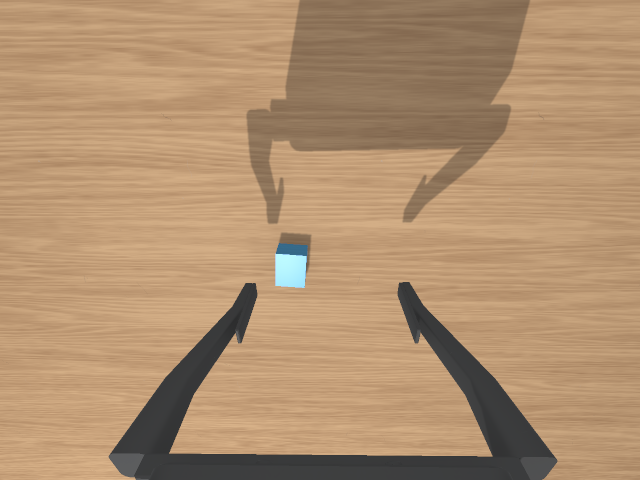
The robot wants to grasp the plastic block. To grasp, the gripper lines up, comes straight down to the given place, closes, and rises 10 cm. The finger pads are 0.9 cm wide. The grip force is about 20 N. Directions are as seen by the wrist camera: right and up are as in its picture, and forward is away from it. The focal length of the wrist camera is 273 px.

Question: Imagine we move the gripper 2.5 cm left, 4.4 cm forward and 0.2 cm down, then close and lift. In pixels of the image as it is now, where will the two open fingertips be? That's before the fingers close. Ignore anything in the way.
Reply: (236, 280) and (346, 280)

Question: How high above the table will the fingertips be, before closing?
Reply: 0.6 cm

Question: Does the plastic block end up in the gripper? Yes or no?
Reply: Yes

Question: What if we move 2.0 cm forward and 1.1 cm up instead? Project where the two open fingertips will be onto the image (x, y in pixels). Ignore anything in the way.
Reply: (263, 267) and (389, 266)

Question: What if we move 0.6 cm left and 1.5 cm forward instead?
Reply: (253, 284) and (381, 283)

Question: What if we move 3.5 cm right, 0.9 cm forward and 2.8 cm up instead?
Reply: (317, 241) and (452, 240)

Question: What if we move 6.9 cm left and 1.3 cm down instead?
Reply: (138, 310) and (278, 310)

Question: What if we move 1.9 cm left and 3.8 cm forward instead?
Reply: (243, 279) and (356, 278)

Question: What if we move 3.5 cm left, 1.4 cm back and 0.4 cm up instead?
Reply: (185, 286) and (339, 285)

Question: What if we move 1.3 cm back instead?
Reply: (251, 293) and (405, 292)
